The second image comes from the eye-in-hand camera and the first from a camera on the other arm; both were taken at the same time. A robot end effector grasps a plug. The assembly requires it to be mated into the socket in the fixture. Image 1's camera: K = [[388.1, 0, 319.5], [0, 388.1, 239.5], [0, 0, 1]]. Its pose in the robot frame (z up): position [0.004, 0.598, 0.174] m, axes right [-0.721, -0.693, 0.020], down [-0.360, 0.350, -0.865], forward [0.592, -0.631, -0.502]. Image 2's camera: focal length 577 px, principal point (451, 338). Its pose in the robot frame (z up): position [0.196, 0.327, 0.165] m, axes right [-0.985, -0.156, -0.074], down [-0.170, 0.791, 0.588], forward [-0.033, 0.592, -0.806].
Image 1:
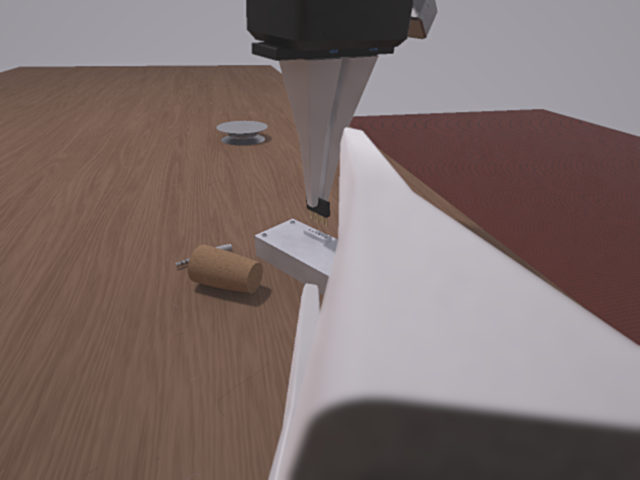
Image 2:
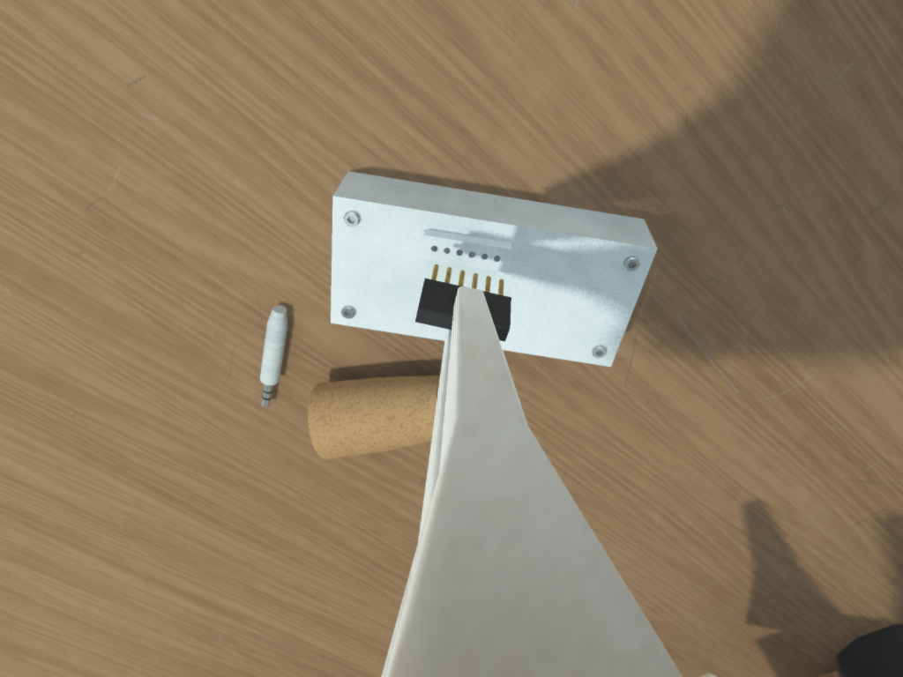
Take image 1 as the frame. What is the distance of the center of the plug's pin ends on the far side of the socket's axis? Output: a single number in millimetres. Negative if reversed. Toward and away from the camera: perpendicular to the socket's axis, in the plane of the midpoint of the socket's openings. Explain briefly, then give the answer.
Image 1: leading end at (319, 222), socket at (317, 233)
Image 2: leading end at (469, 273), socket at (465, 254)
Let g be the gap along the axis, d the offset away from image 1's camera, and s the offset to the right in image 1
s ≈ 1.1 mm
In image 1 it looks 8.8 mm out along the axis: 0.87 g + 0.49 d = 8.8
In image 2 it looks 4.9 mm out along the axis: 0.47 g - 0.68 d - 0.56 s = 4.9
Solving: g = 10.6 mm, d = -0.8 mm
=> -0.8
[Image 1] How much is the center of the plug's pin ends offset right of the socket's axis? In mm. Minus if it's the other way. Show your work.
Leading end at (319, 222), socket at (317, 233)
Gap along the axis ≈ 10.6 mm
Pushed straight in, it lands at (318, 234)
Its miss has a component of 1.4 px right
Scale that way ≈ 1.25 px/mm
Offset = 1.4 / 1.25 = 1.1 mm
=> 1.1
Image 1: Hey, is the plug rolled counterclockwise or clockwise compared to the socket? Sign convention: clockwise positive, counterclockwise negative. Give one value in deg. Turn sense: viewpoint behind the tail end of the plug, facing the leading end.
4
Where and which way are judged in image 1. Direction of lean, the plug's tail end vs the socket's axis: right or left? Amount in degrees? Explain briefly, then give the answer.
Leading end at (319, 222)
10 mm back along its center line: (318, 211)
If it were straight, that would be at (319, 210)
The difference has a component of 1.0 px left
At about 1.3 px/mm, that's 1.0 / 1.3 = 0.8 mm
Its tail end leans asin(0.8 / 10) = 5° that way, so its leading end points right
=> left, 5 degrees
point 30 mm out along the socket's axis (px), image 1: (318, 199)
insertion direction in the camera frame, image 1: [-0.02, 0.86, 0.50]
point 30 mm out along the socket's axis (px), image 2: (458, 314)
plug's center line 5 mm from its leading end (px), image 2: (467, 285)
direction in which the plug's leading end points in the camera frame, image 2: [0.10, -0.66, 0.74]
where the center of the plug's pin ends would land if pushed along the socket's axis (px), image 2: (470, 254)
